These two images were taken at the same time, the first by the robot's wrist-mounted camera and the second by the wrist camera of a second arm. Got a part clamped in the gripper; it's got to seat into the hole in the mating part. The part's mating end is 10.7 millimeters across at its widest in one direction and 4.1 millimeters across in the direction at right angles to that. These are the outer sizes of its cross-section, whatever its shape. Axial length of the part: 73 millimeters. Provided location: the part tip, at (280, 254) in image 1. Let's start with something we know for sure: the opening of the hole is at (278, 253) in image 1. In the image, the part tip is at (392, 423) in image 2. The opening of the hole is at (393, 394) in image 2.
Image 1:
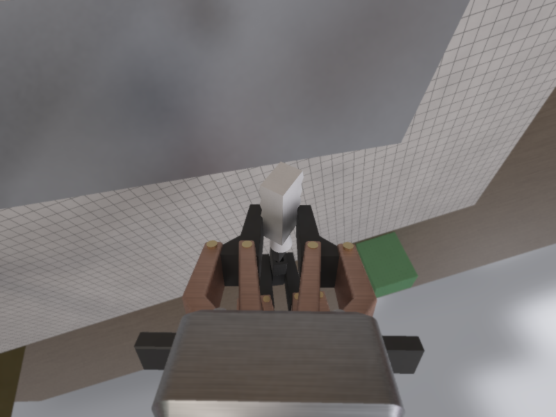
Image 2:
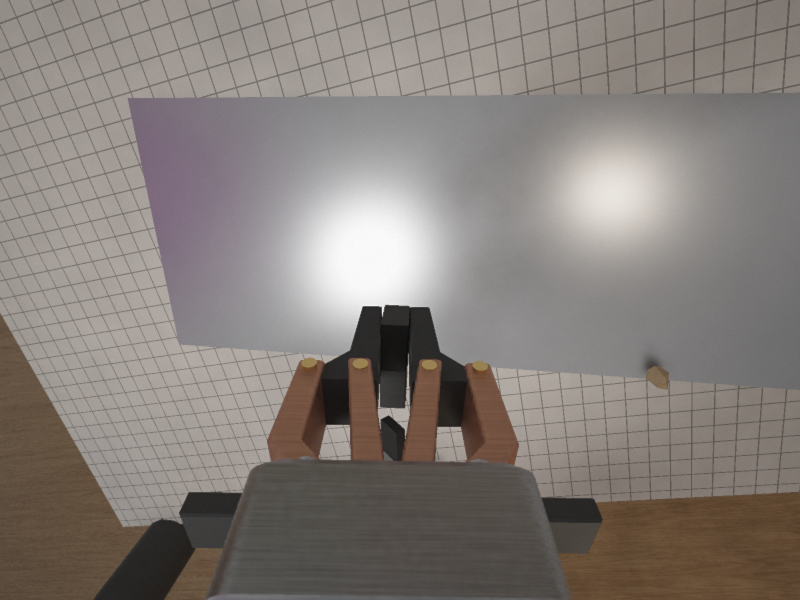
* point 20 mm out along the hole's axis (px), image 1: (280, 238)
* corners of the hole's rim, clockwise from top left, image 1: (273, 246), (281, 245), (284, 261), (275, 262)
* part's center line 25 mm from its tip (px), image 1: (280, 234)
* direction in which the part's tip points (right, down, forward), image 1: [0.00, 0.61, 0.80]
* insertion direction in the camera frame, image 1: [-0.05, 0.60, 0.80]
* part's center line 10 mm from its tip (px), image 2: (392, 443)
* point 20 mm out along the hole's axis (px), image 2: (392, 435)
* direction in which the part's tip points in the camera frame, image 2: [-0.02, -0.91, -0.42]
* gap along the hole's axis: 9 mm
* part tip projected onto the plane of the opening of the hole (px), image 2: (392, 404)
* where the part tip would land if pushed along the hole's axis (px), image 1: (279, 261)
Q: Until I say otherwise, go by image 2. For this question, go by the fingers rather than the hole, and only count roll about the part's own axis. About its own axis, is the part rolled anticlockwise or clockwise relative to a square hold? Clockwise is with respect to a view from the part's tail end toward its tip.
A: clockwise
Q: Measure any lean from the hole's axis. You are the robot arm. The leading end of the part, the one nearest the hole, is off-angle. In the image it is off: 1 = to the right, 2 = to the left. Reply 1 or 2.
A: 2
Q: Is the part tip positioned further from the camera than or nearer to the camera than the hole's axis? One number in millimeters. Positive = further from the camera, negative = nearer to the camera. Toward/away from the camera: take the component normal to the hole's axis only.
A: -6
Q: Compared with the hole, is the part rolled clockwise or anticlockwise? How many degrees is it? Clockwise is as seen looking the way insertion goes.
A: clockwise, 40 degrees
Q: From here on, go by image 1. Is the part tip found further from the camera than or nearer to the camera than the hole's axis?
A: nearer
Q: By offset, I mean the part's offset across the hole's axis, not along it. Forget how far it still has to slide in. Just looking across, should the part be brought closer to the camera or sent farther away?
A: farther away
